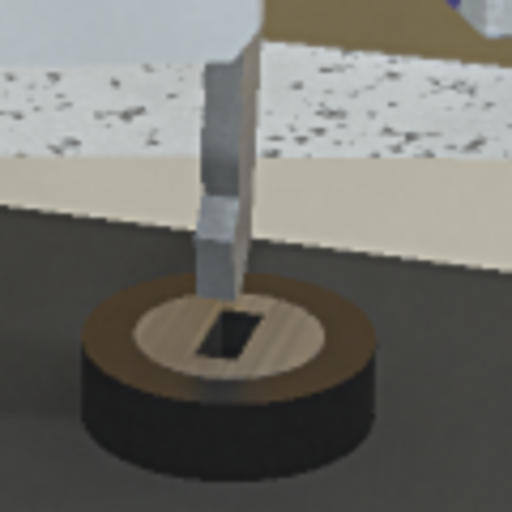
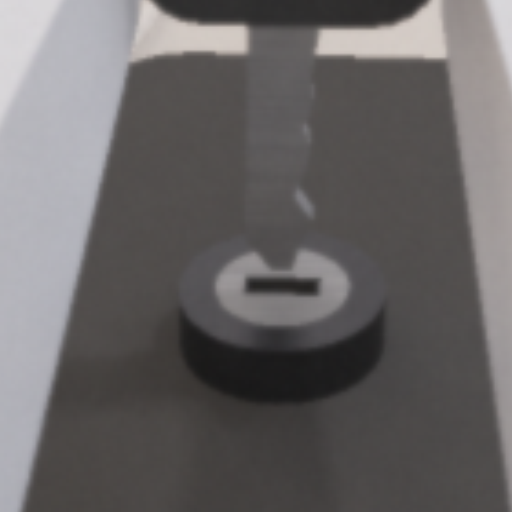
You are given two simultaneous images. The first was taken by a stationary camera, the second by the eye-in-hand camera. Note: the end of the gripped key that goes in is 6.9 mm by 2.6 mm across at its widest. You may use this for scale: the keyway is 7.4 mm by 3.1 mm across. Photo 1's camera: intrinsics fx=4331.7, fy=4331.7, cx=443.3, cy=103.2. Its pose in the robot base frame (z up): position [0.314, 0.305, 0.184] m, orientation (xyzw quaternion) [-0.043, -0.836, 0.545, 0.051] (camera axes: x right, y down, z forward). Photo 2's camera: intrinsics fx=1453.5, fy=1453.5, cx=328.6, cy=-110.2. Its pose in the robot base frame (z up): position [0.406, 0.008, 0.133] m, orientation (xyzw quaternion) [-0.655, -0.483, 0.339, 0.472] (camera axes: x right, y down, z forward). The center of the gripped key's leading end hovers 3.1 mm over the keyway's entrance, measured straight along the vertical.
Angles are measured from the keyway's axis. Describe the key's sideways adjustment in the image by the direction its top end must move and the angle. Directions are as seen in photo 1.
Left, 2°
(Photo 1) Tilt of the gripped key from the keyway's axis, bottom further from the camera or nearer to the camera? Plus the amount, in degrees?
1° further
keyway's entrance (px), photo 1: [229, 335]
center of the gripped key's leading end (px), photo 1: [219, 292]
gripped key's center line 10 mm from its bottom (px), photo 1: [226, 159]
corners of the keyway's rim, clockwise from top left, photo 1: [221, 309], [264, 315], [237, 362], [193, 356]
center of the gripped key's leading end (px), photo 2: [282, 262]
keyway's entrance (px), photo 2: [282, 286]
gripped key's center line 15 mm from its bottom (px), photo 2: [284, 120]
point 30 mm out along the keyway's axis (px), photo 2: [282, 0]
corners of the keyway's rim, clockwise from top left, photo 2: [245, 275], [321, 278], [319, 296], [242, 294]
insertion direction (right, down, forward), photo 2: [-0.01, 0.95, 0.32]
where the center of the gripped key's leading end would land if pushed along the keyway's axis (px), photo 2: [281, 290]
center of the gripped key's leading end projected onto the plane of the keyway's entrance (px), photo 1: [218, 334]
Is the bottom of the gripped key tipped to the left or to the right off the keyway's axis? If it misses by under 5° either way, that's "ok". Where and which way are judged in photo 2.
ok
